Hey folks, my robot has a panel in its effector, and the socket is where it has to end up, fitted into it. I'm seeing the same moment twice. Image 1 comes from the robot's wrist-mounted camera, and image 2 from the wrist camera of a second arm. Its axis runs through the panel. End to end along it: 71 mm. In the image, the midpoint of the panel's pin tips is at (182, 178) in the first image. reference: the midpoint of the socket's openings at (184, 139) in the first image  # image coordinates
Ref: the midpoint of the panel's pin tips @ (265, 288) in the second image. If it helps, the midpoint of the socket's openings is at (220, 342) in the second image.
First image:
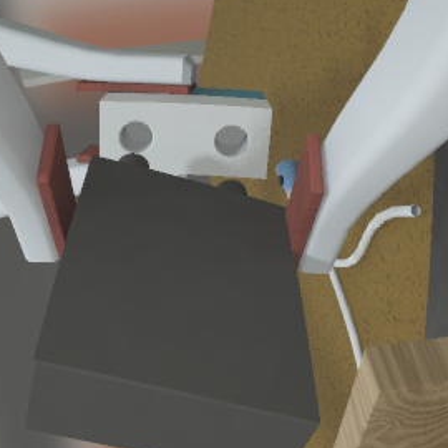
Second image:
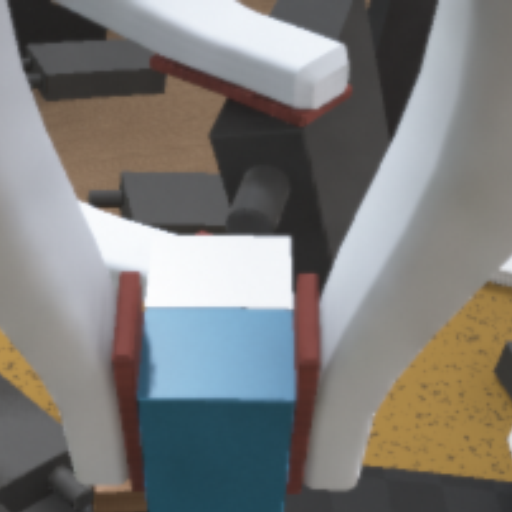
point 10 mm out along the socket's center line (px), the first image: (183, 148)
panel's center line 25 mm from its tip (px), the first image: (178, 241)
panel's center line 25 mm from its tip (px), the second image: (297, 194)
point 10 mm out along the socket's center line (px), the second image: (221, 295)
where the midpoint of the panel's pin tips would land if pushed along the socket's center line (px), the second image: (265, 344)
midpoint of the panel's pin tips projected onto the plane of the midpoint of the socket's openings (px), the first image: (183, 165)
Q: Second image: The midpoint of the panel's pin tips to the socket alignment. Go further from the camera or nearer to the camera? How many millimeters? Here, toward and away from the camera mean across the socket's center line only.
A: 0 mm
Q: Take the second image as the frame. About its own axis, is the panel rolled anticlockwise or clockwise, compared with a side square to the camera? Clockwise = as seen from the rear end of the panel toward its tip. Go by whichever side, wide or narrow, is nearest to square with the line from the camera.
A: clockwise
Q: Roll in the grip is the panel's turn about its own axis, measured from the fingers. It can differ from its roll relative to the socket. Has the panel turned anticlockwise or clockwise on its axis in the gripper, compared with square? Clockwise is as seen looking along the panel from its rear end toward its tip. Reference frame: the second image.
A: clockwise
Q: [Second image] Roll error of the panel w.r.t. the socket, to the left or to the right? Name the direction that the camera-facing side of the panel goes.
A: left
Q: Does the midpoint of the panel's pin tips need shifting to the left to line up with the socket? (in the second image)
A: yes
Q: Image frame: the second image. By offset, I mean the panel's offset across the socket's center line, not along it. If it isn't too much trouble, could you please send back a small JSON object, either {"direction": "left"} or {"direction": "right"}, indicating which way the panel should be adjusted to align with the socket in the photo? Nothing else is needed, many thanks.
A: {"direction": "left"}
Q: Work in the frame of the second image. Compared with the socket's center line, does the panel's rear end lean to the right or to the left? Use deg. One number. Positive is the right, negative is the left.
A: 12.6
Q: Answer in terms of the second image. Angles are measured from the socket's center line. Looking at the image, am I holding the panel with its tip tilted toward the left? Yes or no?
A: Yes
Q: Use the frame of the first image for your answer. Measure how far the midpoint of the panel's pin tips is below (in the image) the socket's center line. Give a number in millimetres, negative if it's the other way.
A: 6
